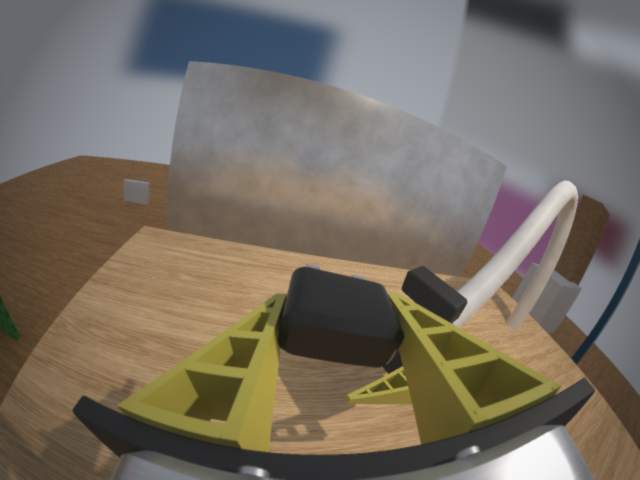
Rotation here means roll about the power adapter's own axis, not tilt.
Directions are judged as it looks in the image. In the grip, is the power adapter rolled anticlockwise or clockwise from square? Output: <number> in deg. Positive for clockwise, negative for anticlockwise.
15
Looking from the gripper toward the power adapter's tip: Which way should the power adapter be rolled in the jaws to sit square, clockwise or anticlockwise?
Anticlockwise
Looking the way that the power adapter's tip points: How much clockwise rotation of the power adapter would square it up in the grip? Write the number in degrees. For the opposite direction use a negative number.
-15
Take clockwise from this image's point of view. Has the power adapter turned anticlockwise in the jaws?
No
